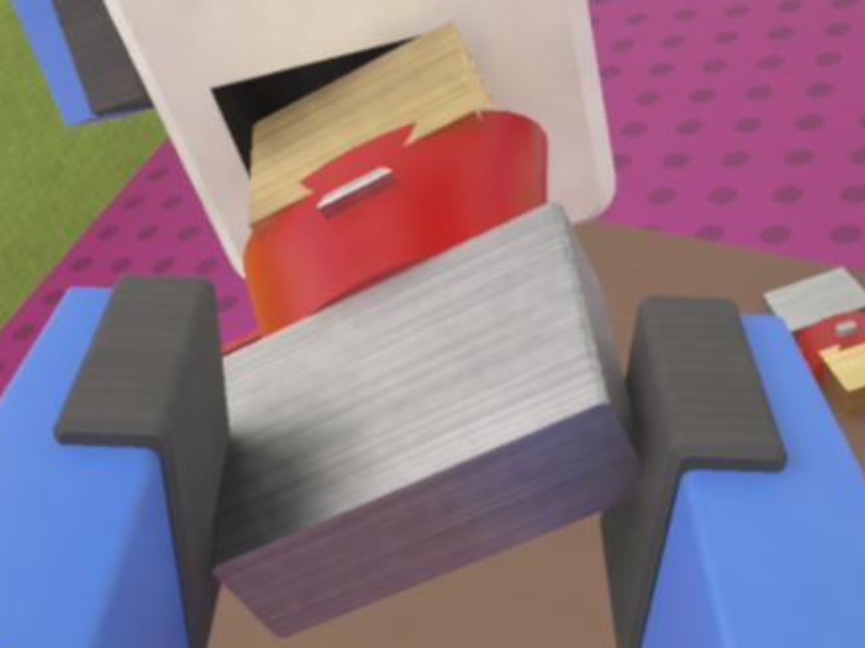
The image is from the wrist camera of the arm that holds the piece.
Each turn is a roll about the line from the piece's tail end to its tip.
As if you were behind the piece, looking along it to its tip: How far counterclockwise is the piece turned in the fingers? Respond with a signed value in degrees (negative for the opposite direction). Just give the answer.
+29
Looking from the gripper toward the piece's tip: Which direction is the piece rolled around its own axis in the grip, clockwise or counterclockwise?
counterclockwise
